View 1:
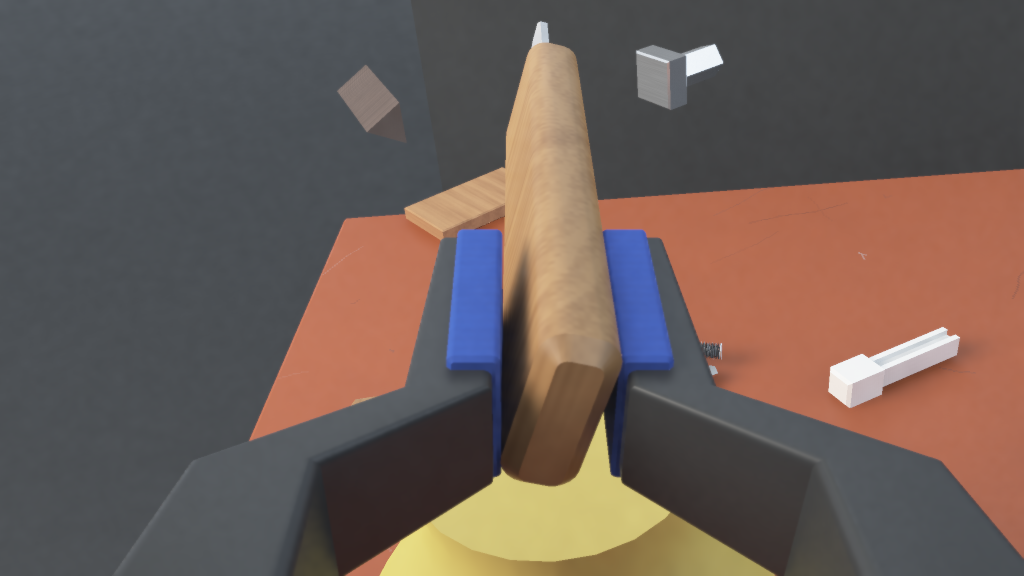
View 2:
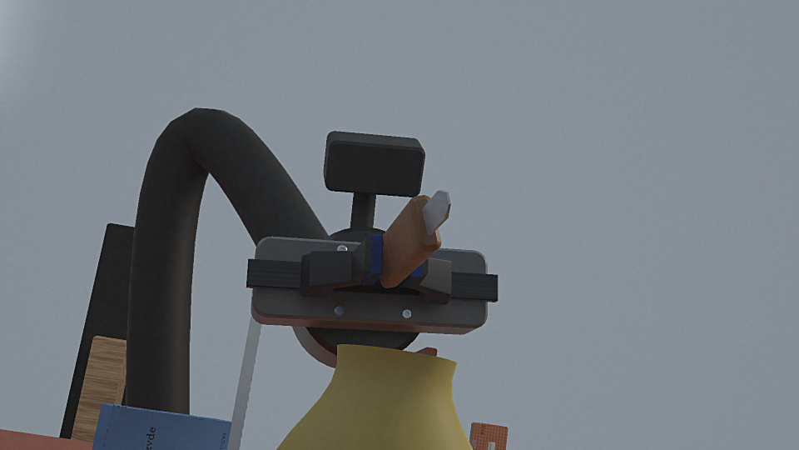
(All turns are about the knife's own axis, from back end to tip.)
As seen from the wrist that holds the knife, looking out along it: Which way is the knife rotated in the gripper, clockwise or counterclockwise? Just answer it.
clockwise
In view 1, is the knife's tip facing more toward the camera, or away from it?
away
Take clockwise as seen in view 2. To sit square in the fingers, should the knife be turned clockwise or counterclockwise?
clockwise
